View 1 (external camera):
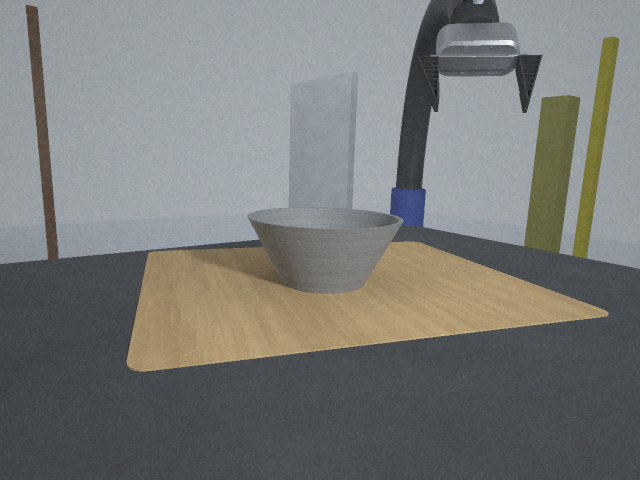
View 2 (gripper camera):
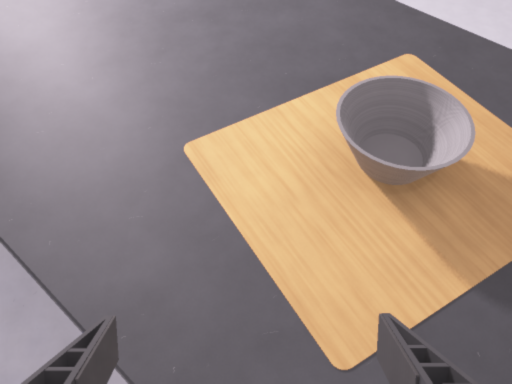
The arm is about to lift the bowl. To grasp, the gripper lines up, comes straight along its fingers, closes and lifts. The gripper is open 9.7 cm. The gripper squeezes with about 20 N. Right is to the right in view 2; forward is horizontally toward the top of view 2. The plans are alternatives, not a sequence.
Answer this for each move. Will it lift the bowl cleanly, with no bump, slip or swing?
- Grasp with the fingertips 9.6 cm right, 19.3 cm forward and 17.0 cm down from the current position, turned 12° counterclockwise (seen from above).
No.
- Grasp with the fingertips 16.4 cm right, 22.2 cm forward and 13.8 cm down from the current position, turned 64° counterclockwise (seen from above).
No.
